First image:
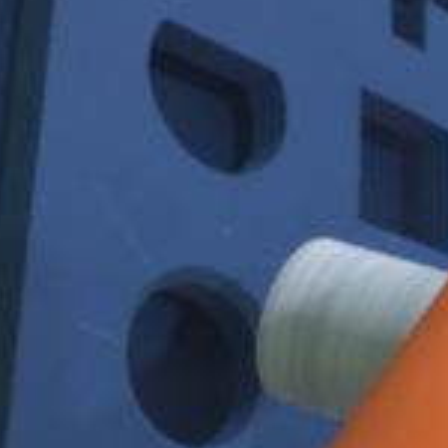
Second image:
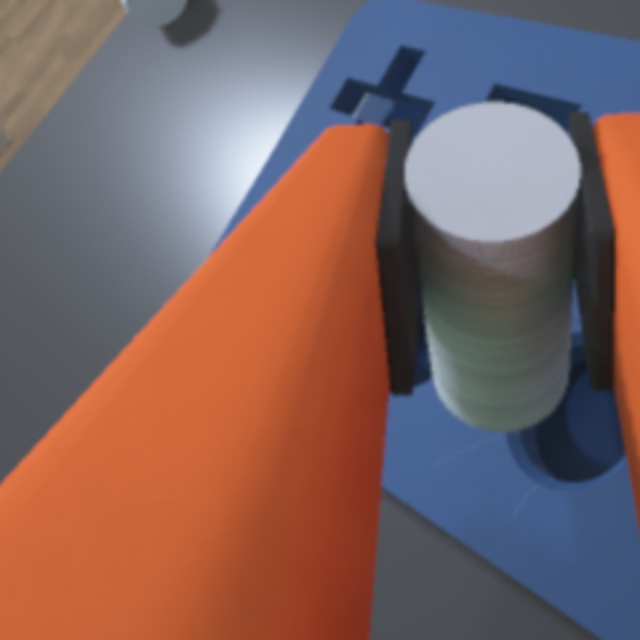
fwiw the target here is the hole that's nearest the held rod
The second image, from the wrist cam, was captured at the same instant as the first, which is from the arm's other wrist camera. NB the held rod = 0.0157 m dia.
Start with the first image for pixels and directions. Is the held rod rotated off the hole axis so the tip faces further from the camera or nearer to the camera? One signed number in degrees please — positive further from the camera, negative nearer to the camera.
-12.1
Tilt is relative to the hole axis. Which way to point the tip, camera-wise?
Away from the camera.
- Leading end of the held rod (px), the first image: (305, 319)
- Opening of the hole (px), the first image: (206, 362)
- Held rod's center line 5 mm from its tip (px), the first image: (351, 333)
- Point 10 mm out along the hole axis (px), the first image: (273, 344)
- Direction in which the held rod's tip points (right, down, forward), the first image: [-0.90, -0.25, 0.35]
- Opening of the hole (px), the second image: (573, 408)
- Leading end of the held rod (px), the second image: (500, 367)
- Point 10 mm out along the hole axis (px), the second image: (532, 382)
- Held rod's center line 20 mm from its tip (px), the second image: (496, 274)
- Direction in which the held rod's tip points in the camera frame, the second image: [0.08, 0.66, 0.75]
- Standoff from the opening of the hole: 14.9 mm
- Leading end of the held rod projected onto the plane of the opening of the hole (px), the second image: (562, 407)
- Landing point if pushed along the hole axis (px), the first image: (202, 347)
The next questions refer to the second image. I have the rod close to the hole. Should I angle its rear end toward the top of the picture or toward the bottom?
Bottom
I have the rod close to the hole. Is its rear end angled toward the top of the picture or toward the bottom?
Top
